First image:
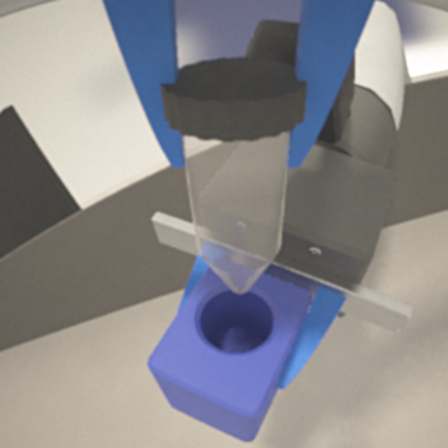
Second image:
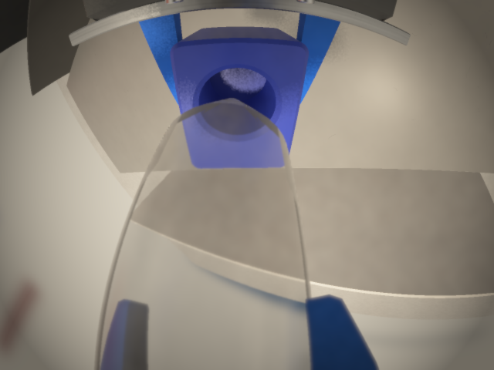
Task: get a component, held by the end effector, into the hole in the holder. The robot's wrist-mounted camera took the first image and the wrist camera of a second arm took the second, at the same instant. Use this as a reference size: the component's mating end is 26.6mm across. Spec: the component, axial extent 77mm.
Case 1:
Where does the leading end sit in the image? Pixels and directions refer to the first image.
x=240, y=286

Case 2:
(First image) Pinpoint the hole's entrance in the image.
x=236, y=317

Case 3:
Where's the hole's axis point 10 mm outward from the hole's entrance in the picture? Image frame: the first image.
x=236, y=303

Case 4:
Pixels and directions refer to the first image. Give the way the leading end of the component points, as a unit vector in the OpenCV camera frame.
[-0.01, 0.59, 0.81]

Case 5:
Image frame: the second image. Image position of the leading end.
x=231, y=108

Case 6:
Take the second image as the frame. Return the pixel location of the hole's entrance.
x=237, y=106

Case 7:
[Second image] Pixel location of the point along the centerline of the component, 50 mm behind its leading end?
x=209, y=294

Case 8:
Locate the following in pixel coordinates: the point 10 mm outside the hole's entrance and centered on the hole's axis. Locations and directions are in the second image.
x=237, y=120

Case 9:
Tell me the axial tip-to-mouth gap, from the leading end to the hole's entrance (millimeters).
12 mm

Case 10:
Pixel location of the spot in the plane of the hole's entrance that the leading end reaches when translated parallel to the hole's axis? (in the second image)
x=232, y=92

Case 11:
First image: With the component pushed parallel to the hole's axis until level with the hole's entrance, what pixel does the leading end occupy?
x=239, y=304

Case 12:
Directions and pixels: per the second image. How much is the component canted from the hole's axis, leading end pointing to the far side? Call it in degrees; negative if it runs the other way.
1

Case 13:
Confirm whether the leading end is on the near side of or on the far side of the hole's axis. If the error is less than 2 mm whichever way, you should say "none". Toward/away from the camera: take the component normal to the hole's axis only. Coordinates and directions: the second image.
Near side

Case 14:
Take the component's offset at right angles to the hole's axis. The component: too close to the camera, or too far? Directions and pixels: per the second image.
Too close

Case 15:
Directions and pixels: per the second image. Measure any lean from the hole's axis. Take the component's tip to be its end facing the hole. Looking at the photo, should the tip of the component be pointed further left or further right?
It should be pointed further left.

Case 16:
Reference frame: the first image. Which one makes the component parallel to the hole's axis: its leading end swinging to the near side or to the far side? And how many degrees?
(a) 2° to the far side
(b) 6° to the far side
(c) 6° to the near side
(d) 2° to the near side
a

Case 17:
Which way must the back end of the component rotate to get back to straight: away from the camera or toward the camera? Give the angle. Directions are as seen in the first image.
Toward the camera, 2°
